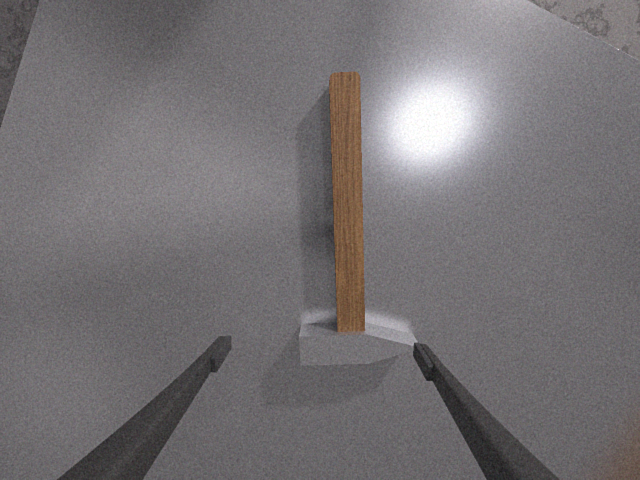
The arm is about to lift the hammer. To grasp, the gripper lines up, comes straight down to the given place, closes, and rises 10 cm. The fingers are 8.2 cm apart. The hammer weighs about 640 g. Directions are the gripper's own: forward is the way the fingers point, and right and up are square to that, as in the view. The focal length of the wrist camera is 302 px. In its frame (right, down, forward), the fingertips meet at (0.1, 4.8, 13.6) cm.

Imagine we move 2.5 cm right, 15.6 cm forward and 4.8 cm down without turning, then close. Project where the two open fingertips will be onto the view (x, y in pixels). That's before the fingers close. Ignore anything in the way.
(306, 313) and (389, 316)

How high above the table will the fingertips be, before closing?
0.6 cm

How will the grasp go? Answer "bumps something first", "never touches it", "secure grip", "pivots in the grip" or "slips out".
secure grip

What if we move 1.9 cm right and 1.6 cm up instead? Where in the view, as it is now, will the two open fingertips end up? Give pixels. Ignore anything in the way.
(273, 309) and (459, 316)

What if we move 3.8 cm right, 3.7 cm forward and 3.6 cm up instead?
(319, 252) and (467, 257)
